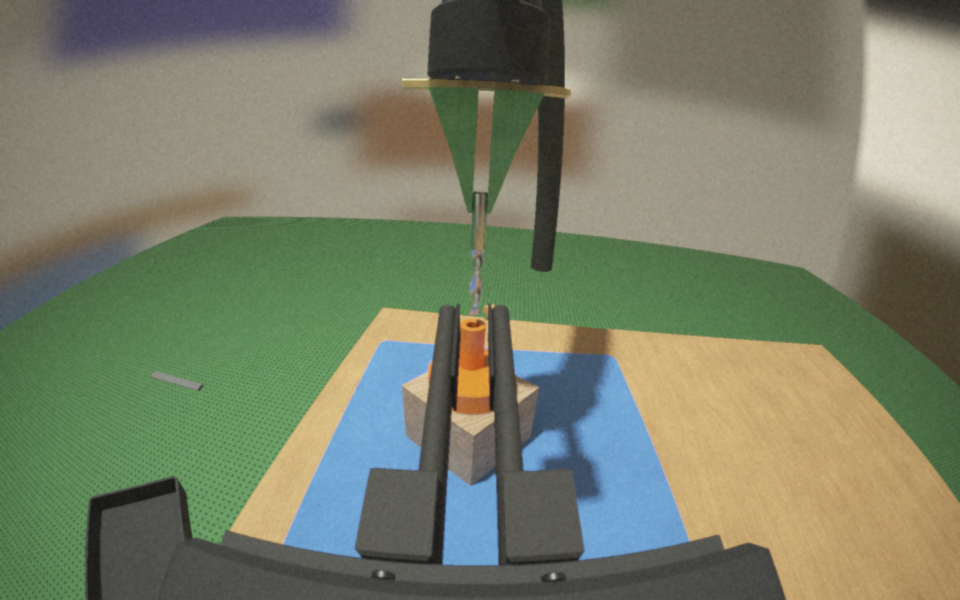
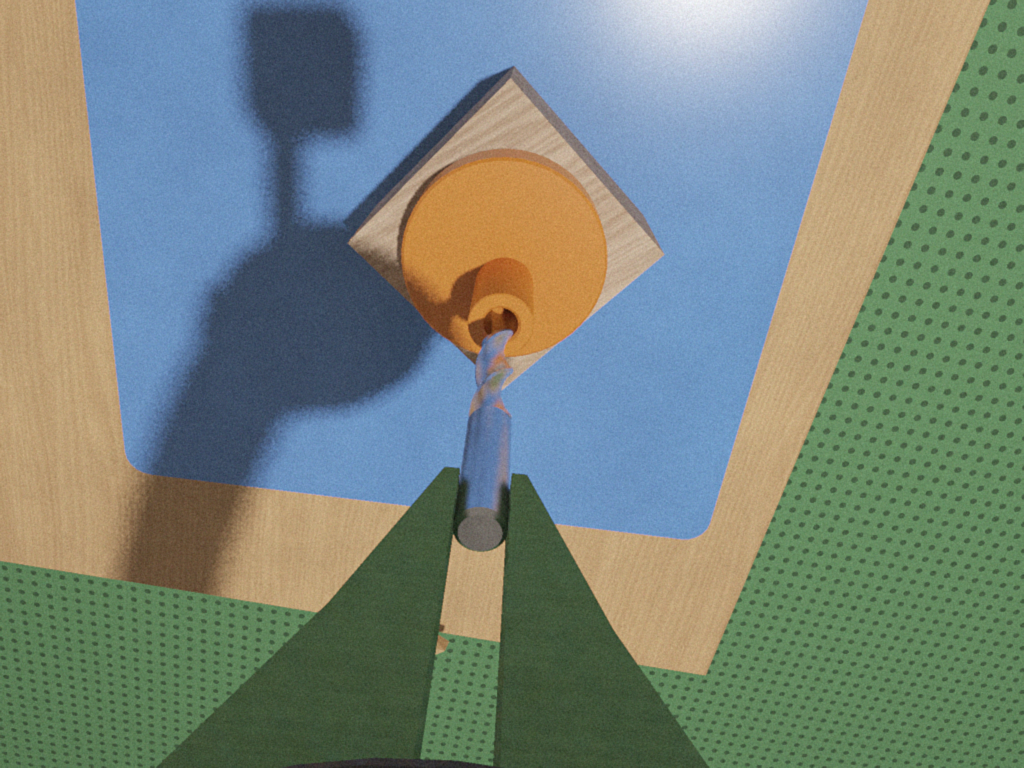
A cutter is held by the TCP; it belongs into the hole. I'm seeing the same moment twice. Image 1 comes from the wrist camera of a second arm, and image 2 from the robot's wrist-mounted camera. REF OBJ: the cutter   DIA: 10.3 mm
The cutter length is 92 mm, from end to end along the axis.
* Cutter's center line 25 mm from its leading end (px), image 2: (493,376)
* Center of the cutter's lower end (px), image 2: (497,338)
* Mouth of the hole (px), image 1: (473,324)
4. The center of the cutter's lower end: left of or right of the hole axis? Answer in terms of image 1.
Right
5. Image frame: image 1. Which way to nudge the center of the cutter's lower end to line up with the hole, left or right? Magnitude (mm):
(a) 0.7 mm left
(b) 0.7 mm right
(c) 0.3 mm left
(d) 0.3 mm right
a
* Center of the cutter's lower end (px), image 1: (474,313)
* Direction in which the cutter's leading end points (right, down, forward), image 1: [-0.05, 0.91, 0.41]
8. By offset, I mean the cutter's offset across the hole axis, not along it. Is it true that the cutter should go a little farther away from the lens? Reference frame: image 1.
No
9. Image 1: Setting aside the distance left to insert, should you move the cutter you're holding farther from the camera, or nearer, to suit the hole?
Nearer
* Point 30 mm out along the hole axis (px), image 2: (496,367)
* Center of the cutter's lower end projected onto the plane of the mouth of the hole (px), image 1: (474,323)
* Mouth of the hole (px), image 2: (500,325)
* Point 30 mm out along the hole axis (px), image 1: (475,288)
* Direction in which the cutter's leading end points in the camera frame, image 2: [0.02, -0.45, 0.89]
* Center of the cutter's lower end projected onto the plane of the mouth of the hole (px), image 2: (498,327)
